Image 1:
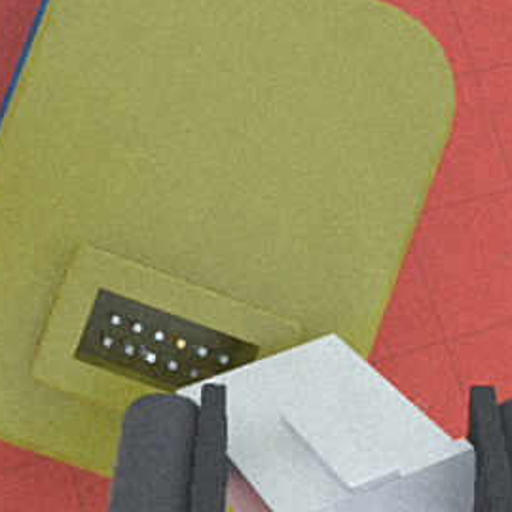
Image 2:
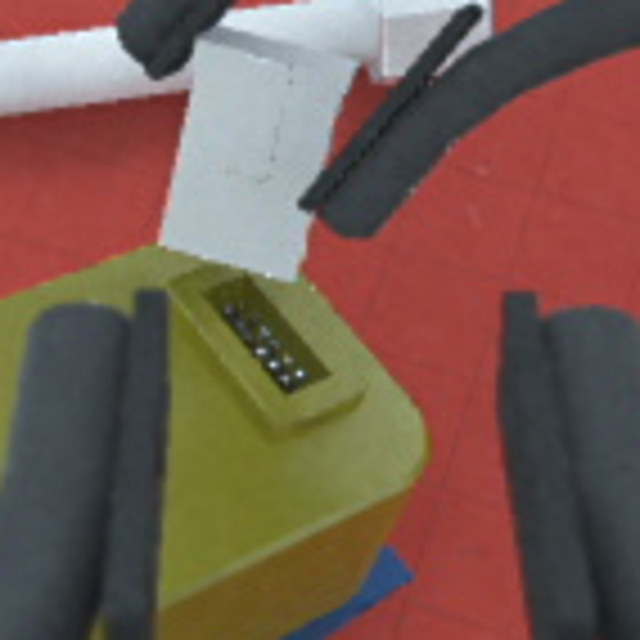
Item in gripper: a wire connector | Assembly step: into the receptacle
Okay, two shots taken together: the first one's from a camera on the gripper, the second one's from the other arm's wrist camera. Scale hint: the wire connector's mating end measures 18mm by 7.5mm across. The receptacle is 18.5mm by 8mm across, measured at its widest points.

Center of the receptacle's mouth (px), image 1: (167, 352)
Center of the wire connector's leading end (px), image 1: (261, 391)
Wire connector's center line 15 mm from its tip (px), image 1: (320, 455)
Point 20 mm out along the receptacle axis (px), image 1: (190, 373)
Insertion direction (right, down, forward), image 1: [-0.16, 0.00, 0.99]
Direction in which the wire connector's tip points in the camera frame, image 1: [-0.38, -0.29, 0.88]
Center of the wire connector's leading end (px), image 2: (230, 254)
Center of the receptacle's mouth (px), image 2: (266, 333)
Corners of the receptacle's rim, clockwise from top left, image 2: (199, 292), (247, 273), (333, 375), (285, 396)
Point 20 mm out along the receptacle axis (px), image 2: (310, 228)
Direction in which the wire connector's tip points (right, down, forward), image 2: [-0.21, 0.93, 0.30]
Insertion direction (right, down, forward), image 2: [-0.25, 0.74, 0.63]
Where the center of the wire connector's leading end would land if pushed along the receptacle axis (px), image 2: (221, 277)
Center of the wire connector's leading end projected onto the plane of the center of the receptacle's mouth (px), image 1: (254, 386)

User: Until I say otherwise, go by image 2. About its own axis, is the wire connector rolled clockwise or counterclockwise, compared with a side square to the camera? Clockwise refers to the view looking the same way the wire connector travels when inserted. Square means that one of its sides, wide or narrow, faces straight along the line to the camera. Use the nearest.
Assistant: Clockwise

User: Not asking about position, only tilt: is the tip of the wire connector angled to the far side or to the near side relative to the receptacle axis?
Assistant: Near side

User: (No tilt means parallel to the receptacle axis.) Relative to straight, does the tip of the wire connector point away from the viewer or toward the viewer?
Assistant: toward

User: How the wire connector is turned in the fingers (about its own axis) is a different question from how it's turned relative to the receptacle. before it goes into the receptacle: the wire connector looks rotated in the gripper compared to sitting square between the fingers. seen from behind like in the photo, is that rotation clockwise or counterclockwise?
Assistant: counterclockwise

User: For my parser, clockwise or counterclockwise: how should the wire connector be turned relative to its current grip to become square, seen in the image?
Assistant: clockwise

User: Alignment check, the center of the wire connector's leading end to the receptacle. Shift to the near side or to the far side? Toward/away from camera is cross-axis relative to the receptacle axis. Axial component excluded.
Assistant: Near side

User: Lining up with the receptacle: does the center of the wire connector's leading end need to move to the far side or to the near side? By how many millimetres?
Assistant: Near side, 6.2 mm

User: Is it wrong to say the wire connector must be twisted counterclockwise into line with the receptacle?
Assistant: Yes

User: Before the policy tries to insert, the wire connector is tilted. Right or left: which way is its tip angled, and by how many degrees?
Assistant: Right, 8 degrees

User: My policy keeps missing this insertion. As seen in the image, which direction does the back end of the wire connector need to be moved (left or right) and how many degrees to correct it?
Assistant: Right, 8 degrees
